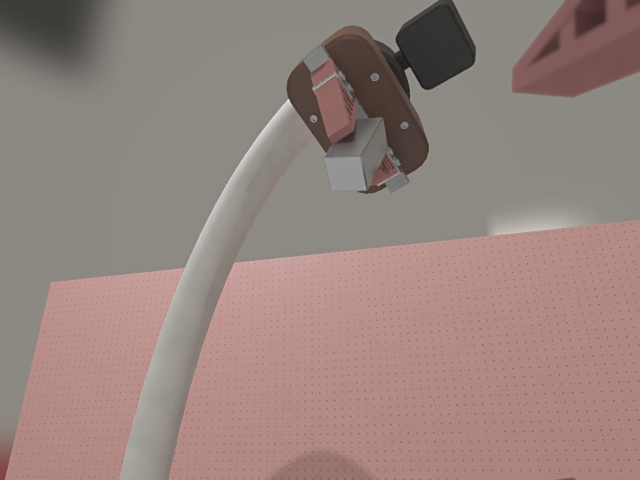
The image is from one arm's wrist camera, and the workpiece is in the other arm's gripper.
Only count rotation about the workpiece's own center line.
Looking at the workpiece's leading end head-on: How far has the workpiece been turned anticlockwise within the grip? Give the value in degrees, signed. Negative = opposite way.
-23
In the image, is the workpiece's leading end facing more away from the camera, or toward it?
Toward
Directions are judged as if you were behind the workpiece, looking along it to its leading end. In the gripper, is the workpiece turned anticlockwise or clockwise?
Anticlockwise
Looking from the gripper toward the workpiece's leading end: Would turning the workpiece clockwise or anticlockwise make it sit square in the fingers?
Clockwise
